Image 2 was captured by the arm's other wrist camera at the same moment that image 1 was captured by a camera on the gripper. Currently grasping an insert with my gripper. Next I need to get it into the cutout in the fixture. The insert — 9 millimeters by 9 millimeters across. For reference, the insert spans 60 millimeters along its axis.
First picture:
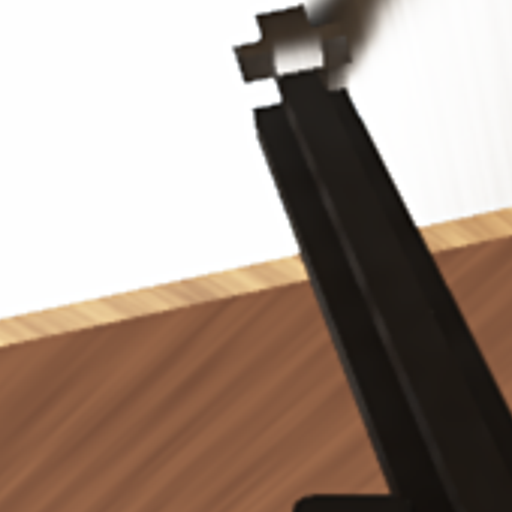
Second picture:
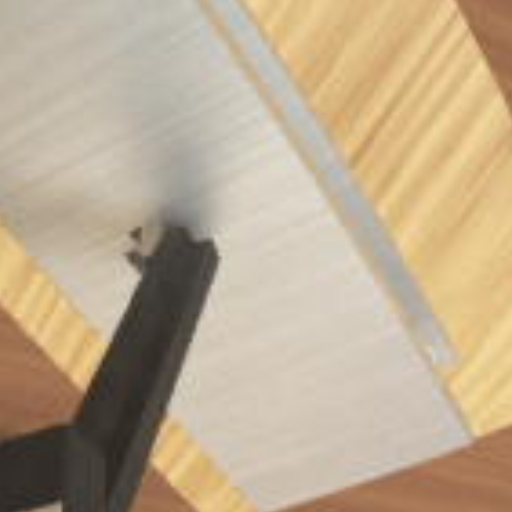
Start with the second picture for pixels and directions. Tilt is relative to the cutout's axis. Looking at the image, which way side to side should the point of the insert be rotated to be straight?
Left
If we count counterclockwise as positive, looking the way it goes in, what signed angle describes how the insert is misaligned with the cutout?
-8°
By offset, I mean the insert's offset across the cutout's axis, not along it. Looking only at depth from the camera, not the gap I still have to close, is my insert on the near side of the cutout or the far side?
It's on the near side.
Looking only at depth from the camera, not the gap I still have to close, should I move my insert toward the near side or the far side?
Toward the far side.
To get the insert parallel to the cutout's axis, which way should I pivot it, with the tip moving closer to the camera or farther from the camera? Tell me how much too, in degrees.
closer, 7 deg
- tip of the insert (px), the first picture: [301, 112]
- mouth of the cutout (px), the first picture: [291, 54]
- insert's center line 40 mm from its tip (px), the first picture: [432, 411]
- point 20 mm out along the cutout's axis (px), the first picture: [302, 198]
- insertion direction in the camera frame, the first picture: [-0.16, -0.64, 0.75]
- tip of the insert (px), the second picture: [186, 256]
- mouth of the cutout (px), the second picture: [161, 251]
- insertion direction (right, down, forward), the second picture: [0.14, -0.61, 0.78]
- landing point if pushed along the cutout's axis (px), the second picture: [187, 241]
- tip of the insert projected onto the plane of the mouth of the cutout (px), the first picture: [299, 90]
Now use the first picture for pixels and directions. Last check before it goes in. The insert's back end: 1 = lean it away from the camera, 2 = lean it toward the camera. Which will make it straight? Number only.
1
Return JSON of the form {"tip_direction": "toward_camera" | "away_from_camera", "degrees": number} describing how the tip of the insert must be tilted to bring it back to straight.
{"tip_direction": "toward_camera", "degrees": 5}
